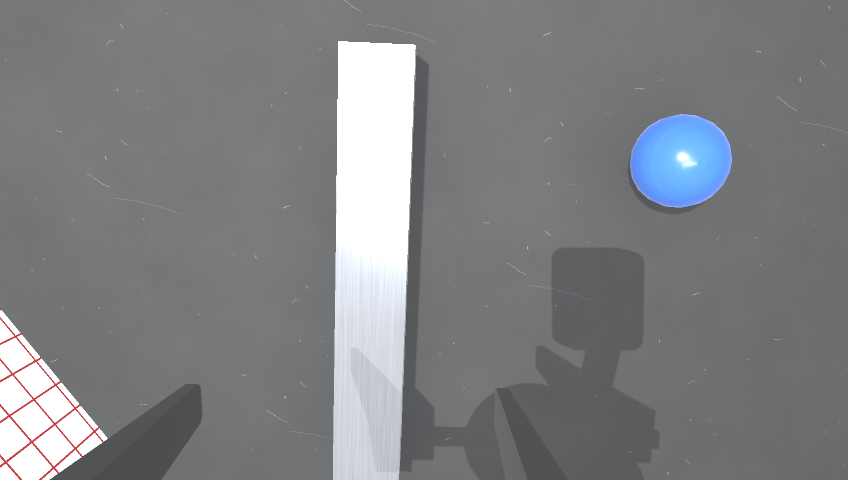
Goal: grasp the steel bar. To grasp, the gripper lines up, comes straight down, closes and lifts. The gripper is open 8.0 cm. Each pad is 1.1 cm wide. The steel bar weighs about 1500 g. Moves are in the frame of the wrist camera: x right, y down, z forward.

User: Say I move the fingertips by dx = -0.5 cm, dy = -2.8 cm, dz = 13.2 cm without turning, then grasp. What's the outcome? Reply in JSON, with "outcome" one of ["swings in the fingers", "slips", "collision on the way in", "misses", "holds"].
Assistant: {"outcome": "holds"}
